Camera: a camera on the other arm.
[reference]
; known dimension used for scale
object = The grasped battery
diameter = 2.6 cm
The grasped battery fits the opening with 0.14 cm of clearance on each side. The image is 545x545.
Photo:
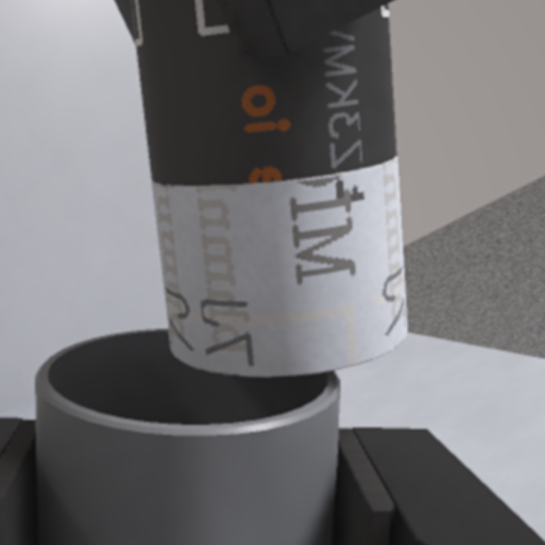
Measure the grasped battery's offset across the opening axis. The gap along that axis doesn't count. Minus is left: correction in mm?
-11 mm
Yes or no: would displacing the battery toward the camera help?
Yes
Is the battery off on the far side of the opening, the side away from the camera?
Yes
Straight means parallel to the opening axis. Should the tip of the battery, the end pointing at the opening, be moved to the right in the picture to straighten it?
No
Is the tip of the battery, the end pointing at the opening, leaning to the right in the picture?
Yes
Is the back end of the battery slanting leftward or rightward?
It slants leftward.
